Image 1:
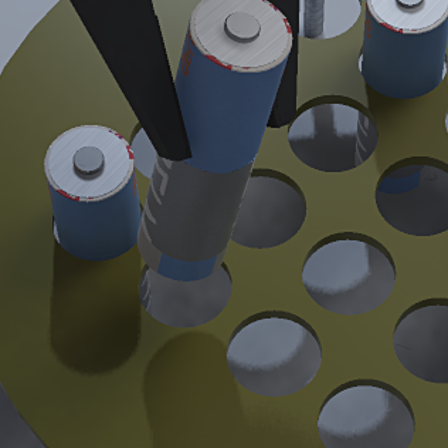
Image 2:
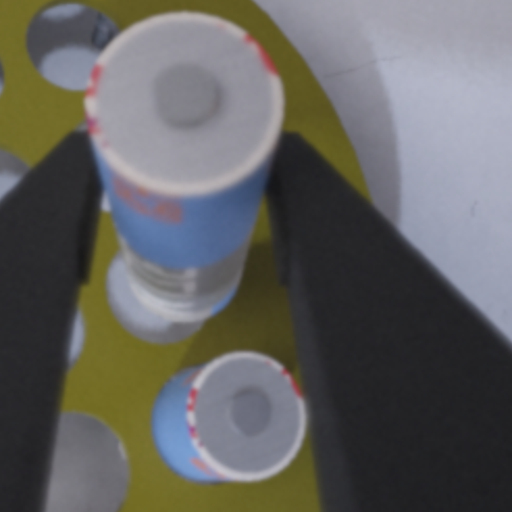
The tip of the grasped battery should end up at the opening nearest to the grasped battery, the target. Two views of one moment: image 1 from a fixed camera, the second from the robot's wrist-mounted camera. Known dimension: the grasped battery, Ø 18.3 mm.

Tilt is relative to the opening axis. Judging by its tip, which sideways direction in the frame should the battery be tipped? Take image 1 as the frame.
Right
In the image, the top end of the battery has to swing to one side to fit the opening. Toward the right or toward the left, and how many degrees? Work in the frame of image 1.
Toward the left, 12°
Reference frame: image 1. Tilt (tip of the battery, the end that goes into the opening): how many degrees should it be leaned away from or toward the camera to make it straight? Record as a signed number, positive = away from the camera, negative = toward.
5°
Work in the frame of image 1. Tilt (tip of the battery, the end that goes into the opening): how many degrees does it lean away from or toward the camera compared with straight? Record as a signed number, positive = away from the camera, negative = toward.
-5°
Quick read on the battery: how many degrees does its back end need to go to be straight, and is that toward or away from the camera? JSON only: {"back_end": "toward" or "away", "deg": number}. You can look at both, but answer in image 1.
{"back_end": "toward", "deg": 5}
